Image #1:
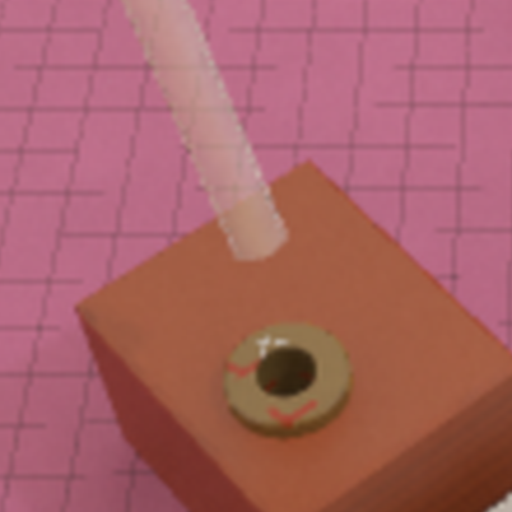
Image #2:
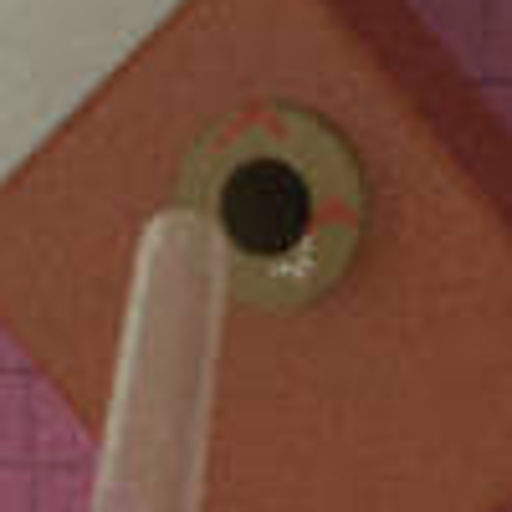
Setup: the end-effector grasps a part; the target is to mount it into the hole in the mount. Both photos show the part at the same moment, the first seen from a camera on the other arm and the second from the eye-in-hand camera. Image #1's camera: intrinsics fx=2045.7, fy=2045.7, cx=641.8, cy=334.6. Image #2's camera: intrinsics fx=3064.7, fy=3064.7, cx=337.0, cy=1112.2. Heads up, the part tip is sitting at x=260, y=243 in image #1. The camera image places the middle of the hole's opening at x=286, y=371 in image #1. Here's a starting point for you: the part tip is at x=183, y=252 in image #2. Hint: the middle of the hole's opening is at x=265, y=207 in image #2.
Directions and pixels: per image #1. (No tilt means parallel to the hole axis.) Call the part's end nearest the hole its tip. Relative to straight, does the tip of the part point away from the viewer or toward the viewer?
toward
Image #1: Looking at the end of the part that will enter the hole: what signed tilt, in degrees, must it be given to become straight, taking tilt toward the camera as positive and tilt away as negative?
-20.0°
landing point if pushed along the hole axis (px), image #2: x=266, y=240
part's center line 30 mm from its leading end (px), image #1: x=164, y=22
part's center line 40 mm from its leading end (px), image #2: x=151, y=467
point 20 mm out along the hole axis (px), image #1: x=261, y=273
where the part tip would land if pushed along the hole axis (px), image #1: x=287, y=355
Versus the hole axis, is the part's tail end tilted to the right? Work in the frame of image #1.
no
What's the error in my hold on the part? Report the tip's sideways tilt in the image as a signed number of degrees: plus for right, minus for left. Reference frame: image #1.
8.2°
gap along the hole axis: 22.4 mm
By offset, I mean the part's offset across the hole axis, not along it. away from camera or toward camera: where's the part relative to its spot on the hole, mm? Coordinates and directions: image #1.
away from camera, 2.5 mm
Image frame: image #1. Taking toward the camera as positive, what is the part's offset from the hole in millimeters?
-2.5 mm
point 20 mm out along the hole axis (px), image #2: x=191, y=215
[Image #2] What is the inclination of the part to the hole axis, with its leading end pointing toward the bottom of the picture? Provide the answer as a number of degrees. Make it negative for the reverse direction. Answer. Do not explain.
-18.2
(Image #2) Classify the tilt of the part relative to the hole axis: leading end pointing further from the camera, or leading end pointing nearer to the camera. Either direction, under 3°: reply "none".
further
